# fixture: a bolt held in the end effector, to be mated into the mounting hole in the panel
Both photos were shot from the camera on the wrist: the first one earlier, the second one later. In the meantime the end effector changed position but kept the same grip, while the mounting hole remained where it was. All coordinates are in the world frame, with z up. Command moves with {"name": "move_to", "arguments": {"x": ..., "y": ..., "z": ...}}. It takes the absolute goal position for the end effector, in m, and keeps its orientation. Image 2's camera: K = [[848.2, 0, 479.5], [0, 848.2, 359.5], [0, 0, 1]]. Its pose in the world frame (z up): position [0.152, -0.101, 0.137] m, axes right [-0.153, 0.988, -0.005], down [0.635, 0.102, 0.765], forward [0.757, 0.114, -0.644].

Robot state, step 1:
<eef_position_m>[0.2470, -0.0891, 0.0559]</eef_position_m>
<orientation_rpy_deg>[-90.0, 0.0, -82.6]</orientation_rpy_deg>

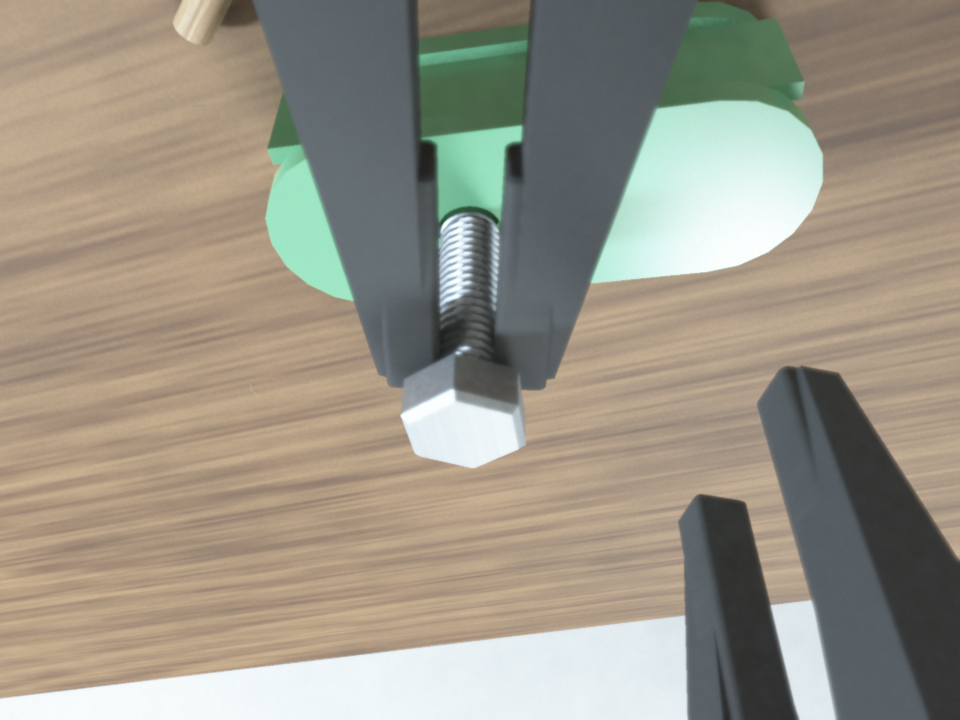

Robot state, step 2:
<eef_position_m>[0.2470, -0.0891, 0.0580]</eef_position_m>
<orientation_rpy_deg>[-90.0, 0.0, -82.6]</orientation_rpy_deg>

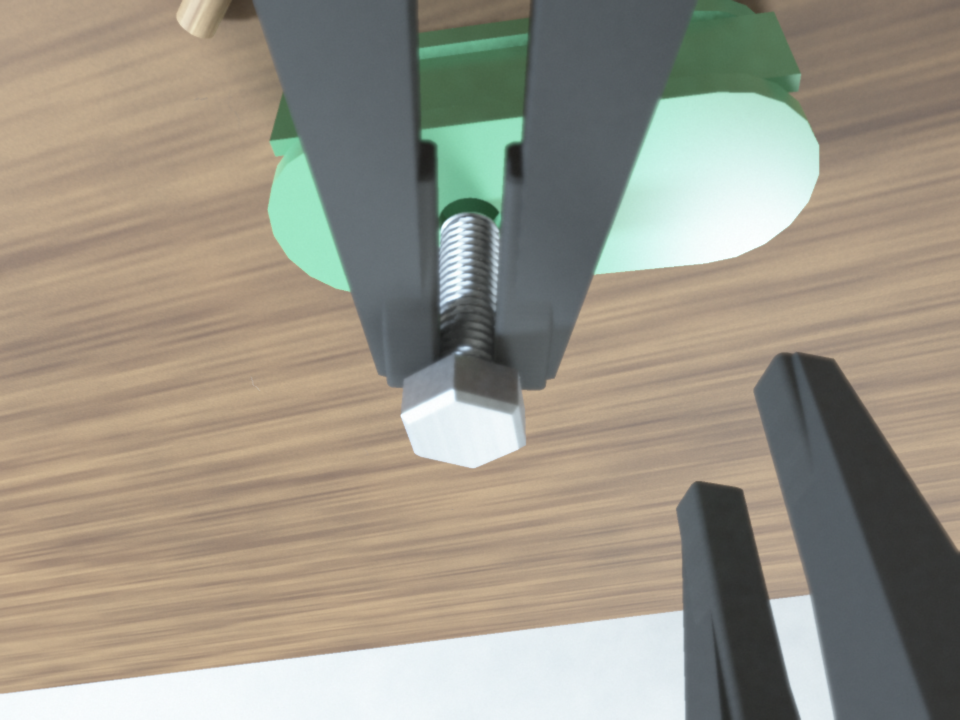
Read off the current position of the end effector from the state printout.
[0.2470, -0.0891, 0.0580]

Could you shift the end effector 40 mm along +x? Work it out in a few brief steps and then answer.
Now at [0.2470, -0.0891, 0.0580]
Move by [0.0400, 0.0000, 0.0000]
x: 0.2470 + 0.0400 = 0.2870
y: -0.0891 + 0.0000 = -0.0891
z: 0.0580 + 0.0000 = 0.0580
So: {"name": "move_to", "arguments": {"x": 0.2870, "y": -0.0891, "z": 0.0580}}

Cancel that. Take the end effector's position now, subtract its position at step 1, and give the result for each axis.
[0.0000, 0.0000, 0.0021]
